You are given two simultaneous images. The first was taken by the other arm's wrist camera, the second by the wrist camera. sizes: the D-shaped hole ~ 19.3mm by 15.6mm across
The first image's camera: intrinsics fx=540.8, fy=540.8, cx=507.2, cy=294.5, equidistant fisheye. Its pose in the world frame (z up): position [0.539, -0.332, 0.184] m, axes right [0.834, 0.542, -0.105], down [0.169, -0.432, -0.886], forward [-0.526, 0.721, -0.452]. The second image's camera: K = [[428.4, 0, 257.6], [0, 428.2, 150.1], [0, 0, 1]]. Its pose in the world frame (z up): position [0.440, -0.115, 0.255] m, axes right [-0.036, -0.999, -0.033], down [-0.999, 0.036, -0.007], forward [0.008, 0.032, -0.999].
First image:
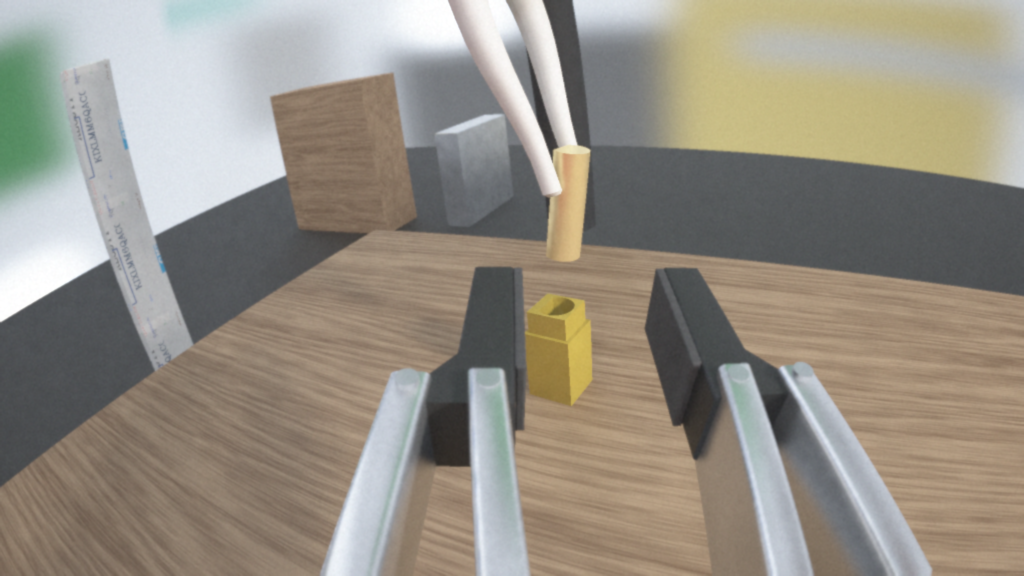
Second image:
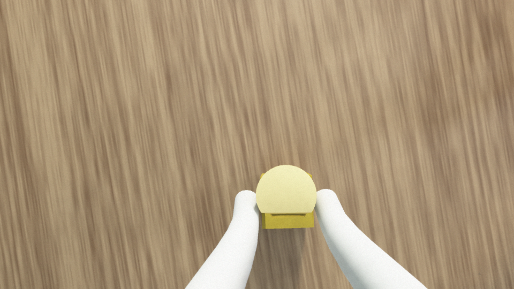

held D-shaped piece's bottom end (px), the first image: [562, 253]
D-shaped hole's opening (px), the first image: [555, 306]
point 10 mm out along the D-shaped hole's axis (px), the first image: [554, 288]
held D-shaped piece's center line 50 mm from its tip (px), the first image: [570, 153]
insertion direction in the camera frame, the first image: [0.11, 0.89, 0.45]
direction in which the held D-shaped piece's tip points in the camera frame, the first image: [-0.04, 0.87, 0.50]
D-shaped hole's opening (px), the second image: [287, 204]
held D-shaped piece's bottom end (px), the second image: [287, 201]
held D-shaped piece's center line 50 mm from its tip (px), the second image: [286, 195]
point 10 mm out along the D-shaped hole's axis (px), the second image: [288, 207]
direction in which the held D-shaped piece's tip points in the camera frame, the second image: [0.08, 0.15, 0.99]
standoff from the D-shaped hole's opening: 29.4 mm
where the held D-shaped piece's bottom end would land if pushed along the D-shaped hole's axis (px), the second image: [285, 194]
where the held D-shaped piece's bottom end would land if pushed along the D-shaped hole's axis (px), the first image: [565, 307]
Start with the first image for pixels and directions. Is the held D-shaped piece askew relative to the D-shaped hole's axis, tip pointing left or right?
left
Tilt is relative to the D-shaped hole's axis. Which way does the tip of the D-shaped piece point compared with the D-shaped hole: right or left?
Left
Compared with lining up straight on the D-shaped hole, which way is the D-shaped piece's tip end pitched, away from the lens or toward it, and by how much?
Away from the lens, 2°
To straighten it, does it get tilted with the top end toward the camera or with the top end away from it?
Top away
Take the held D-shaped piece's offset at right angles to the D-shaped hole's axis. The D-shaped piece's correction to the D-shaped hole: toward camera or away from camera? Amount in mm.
Away from camera, 1.6 mm.
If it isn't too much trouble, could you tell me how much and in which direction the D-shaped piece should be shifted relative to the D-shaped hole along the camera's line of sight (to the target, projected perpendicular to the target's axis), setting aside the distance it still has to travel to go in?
1.6 mm away from the camera
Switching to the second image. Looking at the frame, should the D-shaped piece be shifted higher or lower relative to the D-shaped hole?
Lower
